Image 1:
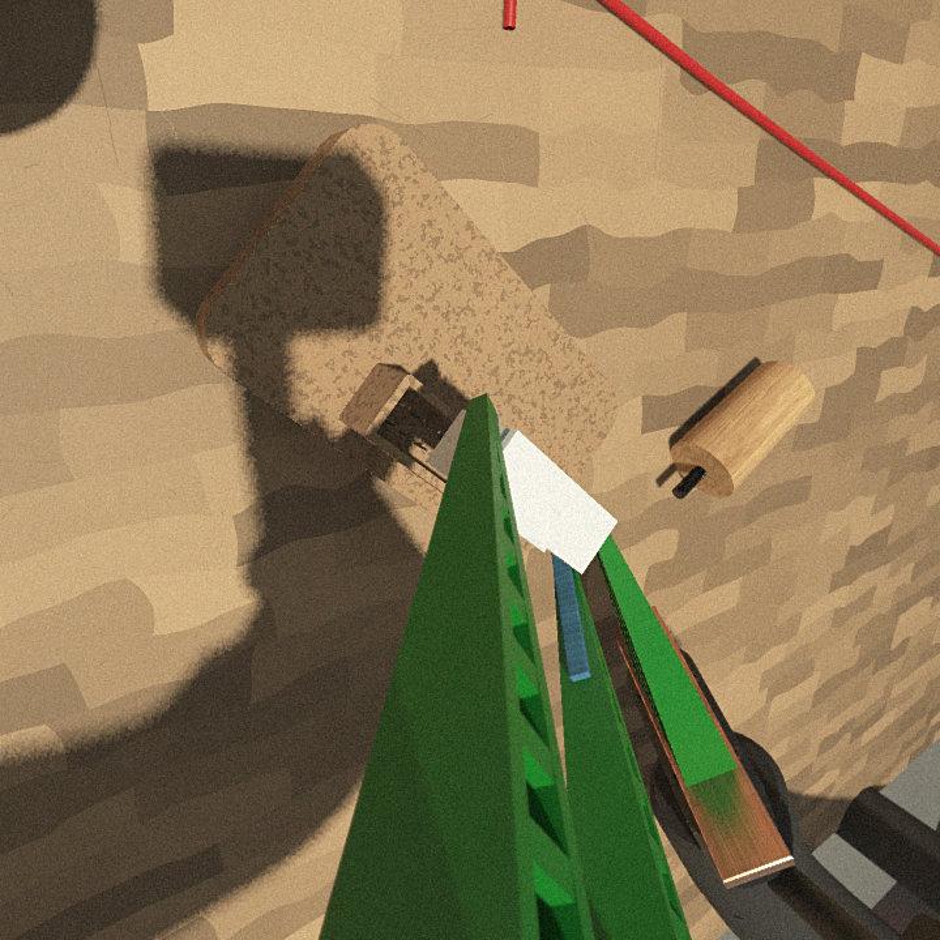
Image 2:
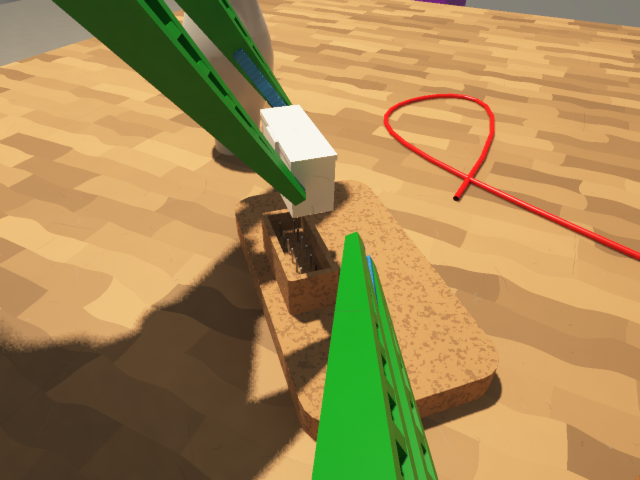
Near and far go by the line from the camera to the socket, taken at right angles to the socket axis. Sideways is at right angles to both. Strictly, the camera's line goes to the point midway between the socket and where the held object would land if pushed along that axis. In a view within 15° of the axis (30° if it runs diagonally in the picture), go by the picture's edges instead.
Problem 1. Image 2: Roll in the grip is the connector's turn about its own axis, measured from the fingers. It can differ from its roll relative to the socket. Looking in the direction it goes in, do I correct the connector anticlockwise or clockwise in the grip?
clockwise
